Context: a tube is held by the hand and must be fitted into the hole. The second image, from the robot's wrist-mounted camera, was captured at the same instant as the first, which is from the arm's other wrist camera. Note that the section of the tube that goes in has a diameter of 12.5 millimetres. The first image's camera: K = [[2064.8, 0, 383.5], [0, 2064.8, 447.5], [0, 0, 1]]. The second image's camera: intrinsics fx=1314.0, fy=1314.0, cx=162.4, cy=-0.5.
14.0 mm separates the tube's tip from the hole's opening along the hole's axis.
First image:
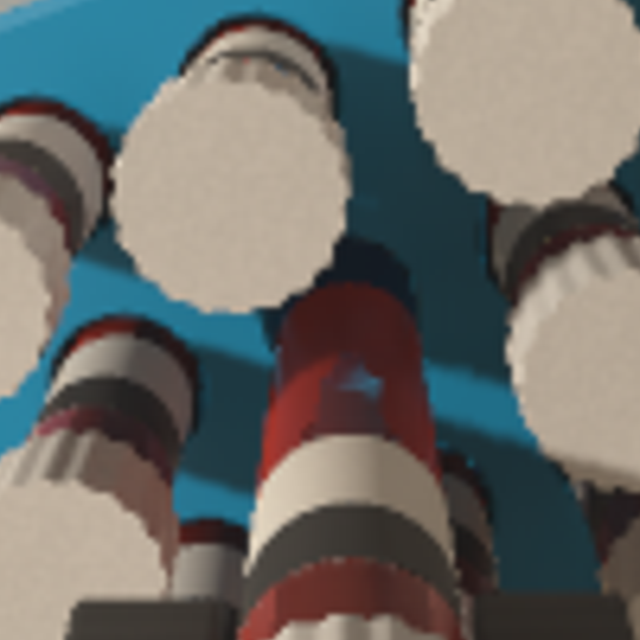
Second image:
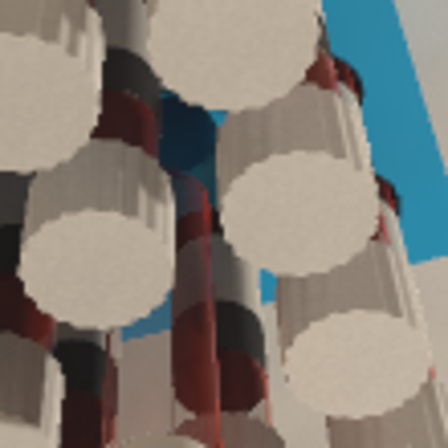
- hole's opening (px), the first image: [341, 313]
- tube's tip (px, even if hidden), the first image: [348, 351]
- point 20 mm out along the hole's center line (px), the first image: [341, 369]
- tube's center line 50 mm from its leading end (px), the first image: [351, 554]
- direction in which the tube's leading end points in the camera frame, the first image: [-0.02, -0.30, 0.96]
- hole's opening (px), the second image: [165, 138]
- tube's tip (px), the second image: [161, 200]
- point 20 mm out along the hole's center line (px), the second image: [166, 229]
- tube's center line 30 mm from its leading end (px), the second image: [161, 368]
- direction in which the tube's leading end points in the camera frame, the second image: [0.00, -0.49, 0.87]
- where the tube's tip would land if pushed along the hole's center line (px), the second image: [161, 137]
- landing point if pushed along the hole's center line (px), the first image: [348, 313]
